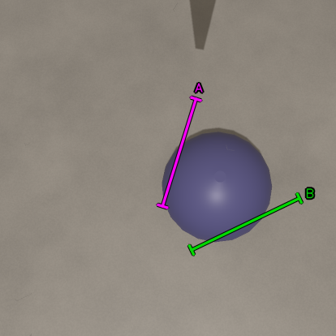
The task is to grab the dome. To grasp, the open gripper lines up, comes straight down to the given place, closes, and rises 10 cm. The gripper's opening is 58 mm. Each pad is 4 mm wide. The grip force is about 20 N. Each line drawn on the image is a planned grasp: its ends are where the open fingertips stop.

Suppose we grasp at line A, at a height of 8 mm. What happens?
A finger catches its edge, and pushes it aside.
